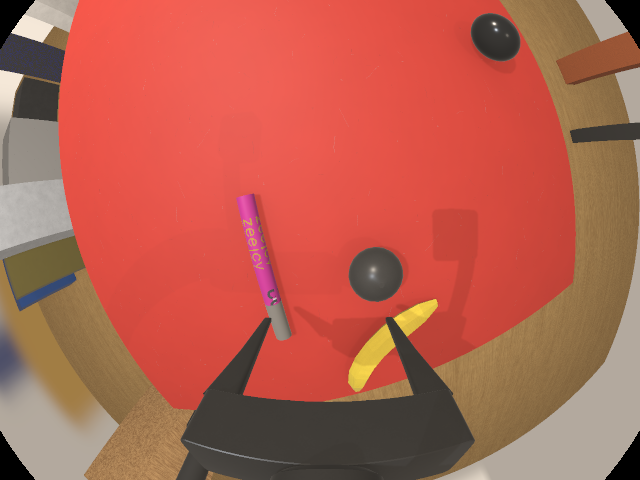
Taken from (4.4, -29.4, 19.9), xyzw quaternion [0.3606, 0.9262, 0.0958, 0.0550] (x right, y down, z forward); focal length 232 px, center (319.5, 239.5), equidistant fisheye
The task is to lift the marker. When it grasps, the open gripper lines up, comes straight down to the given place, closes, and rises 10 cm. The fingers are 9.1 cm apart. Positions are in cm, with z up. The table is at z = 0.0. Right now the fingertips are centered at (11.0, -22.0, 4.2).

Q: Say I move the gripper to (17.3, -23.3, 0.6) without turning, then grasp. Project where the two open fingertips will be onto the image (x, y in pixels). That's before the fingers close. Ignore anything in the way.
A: (231, 323) and (318, 328)

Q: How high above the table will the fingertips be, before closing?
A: 0.6 cm

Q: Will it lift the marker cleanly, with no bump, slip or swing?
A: Yes

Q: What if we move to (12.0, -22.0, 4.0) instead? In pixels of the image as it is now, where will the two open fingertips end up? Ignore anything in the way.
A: (264, 324) and (375, 324)

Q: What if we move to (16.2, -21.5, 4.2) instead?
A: (238, 351) and (340, 356)

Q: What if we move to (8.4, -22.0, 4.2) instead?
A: (294, 300) and (411, 298)

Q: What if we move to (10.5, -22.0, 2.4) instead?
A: (280, 305) and (385, 304)

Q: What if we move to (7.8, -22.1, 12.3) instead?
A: (279, 371) and (467, 357)

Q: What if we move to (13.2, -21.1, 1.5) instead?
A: (269, 322) and (365, 322)

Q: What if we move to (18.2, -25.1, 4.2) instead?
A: (199, 334) and (294, 343)

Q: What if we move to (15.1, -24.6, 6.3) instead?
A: (209, 335) and (325, 343)
